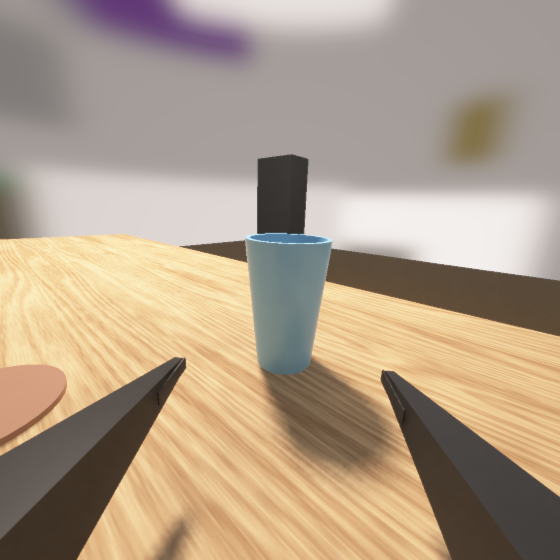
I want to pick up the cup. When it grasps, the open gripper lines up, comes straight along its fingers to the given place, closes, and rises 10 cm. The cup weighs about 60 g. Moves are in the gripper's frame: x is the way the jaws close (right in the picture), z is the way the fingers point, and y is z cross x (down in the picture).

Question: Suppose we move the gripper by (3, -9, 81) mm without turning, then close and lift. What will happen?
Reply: It's held firmly, and lifts cleanly.
